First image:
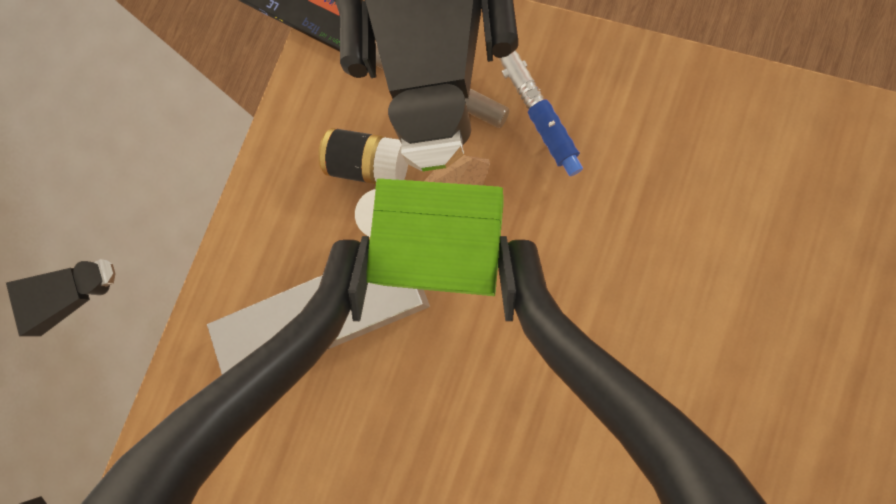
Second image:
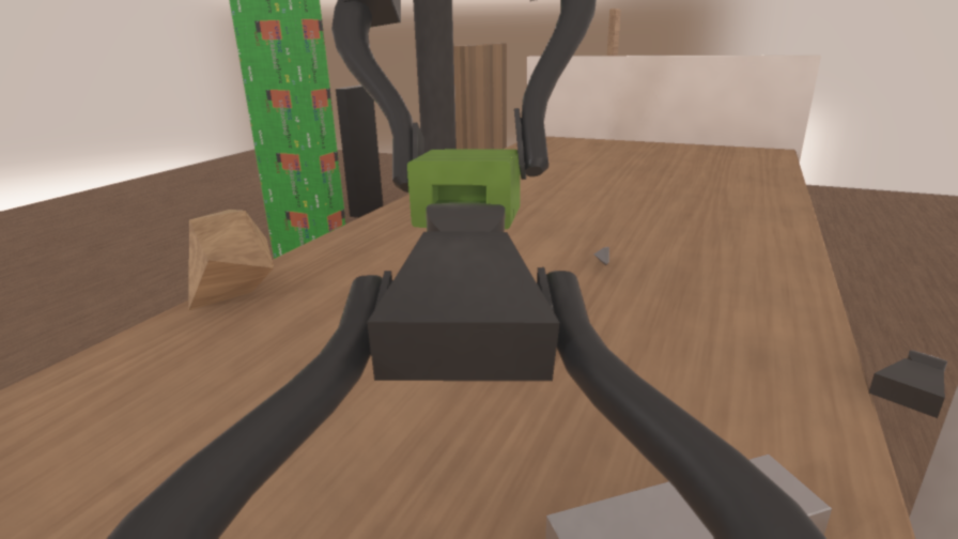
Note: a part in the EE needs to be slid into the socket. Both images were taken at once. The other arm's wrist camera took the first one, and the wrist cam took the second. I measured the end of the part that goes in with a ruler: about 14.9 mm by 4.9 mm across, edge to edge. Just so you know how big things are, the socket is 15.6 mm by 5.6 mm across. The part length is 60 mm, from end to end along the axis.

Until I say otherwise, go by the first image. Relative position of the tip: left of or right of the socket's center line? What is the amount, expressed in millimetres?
left, 2.9 mm
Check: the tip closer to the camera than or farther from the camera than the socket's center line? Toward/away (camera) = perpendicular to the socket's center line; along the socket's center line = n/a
farther
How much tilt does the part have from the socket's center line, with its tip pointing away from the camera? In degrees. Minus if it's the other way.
-15
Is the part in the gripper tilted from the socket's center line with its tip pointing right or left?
right
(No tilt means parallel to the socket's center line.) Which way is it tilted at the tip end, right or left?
right
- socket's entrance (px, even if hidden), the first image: (443, 191)
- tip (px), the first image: (433, 168)
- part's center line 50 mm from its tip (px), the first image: (424, 11)
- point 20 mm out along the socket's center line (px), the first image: (451, 112)
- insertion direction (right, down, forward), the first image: [-0.10, 0.99, -0.10]
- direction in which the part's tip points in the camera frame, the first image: [0.06, 0.94, -0.34]
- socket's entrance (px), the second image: (459, 195)
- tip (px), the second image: (466, 205)
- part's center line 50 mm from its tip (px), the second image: (464, 318)
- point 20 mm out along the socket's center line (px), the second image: (442, 212)
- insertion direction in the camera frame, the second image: [0.18, -0.34, 0.92]
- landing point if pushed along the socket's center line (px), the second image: (470, 200)
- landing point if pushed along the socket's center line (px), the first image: (431, 192)
